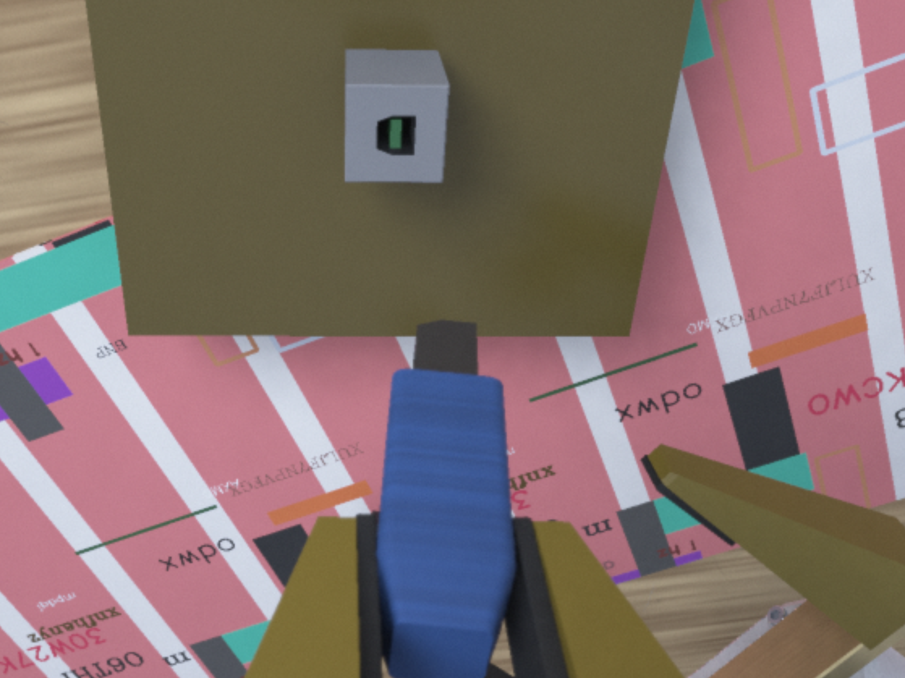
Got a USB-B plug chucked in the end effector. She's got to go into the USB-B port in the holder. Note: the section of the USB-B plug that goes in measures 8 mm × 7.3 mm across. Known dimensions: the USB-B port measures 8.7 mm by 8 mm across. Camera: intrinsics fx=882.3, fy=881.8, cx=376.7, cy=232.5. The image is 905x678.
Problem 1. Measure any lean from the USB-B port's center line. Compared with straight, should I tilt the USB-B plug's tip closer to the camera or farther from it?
Farther from the camera.
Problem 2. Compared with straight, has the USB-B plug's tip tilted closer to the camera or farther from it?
Closer to the camera.
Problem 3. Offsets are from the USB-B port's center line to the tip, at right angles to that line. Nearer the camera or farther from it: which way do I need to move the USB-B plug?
Farther from it.
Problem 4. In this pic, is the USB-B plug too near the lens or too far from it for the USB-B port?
Too near
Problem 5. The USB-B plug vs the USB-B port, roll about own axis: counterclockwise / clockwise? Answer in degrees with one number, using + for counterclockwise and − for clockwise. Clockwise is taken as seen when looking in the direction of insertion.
-2.3
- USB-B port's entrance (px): (395, 135)
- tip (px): (443, 343)
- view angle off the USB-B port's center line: 22.0°
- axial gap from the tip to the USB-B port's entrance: 79.0 mm
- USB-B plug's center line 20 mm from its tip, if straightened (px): (462, 452)
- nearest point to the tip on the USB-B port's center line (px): (428, 364)
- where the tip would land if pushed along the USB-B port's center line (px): (405, 120)
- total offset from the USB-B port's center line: 3.7 mm
